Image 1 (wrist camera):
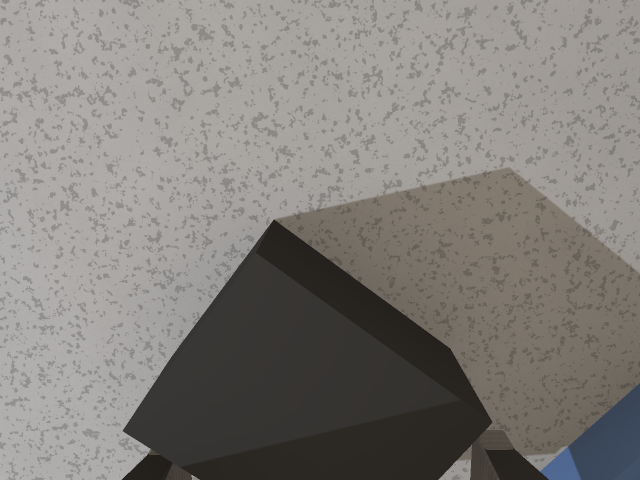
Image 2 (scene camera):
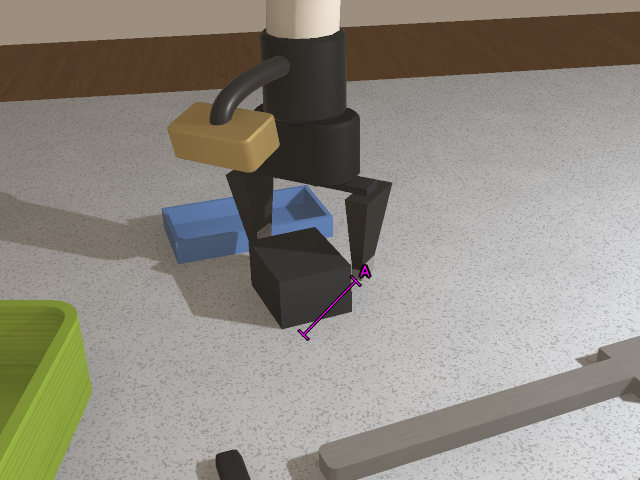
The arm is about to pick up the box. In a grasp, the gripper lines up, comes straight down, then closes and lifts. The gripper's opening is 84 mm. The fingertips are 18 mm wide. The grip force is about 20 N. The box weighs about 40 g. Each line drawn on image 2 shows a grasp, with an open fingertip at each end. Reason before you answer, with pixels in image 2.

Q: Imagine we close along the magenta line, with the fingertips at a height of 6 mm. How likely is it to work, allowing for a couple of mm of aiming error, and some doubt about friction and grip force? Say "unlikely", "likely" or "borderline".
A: Open fingertips: [303, 334] and [355, 281]
Way in: clear.
The fingers overlap it by 34 mm from their tips.
They meet a corner or a slope.
That's too steep for friction to hold.
Answer: unlikely
